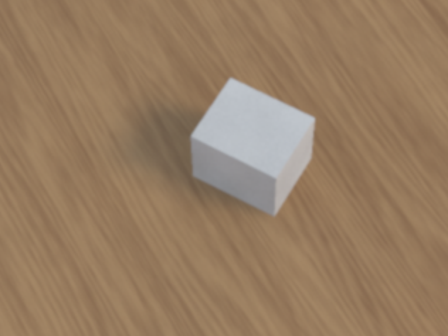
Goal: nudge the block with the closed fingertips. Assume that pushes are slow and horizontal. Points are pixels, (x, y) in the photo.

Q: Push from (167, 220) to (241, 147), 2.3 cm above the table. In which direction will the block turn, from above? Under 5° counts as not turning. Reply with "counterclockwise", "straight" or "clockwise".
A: straight
